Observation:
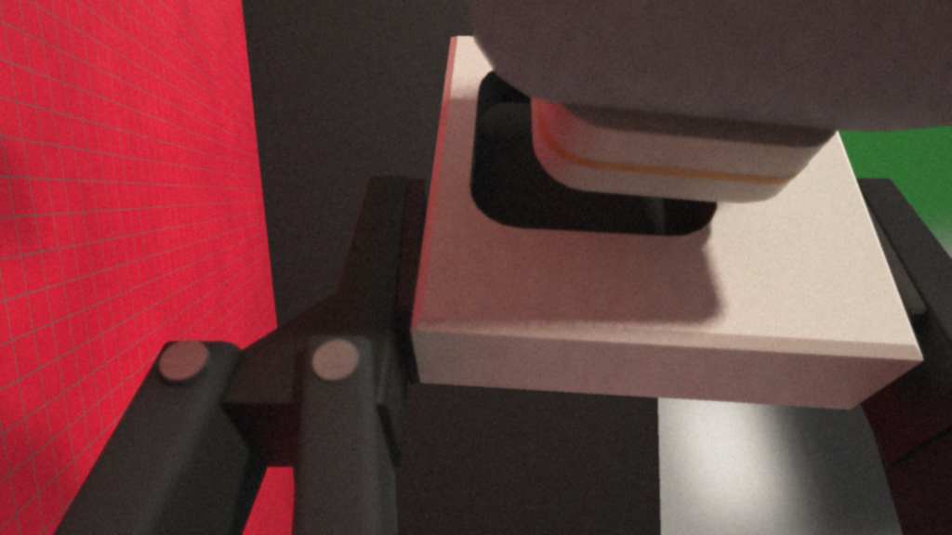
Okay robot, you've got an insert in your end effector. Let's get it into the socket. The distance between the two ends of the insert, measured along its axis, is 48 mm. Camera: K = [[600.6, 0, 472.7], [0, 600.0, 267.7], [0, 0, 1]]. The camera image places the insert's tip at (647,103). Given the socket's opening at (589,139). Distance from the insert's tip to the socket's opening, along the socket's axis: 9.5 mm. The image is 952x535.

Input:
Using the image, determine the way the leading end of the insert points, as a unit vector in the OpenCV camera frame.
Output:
[-0.11, 0.48, 0.87]
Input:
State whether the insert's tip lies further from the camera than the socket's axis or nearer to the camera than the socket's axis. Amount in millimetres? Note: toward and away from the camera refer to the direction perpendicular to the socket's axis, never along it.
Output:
Nearer, 2.1 mm
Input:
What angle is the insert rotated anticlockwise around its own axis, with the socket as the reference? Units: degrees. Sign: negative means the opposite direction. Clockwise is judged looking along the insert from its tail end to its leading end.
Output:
2.9
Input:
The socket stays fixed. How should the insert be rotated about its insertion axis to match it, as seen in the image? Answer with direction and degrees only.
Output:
clockwise 2.9 degrees
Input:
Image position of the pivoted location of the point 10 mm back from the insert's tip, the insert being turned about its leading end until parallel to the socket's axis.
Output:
(671,26)
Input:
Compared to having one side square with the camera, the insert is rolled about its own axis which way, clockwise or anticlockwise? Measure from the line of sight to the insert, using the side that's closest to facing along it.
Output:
Anticlockwise
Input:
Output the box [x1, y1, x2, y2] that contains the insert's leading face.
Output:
[531, 13, 782, 207]
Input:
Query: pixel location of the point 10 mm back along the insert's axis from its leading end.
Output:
(683,32)
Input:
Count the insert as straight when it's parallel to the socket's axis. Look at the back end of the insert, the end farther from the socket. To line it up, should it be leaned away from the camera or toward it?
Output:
Away
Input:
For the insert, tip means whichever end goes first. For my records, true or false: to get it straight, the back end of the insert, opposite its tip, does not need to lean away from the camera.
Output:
False
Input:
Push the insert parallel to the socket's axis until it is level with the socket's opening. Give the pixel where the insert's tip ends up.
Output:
(629,160)
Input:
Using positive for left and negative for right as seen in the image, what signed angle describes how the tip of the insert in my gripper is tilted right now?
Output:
7.5°
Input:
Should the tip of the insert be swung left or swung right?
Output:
It should be swung right.
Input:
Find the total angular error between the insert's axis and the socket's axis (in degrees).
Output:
7.9°
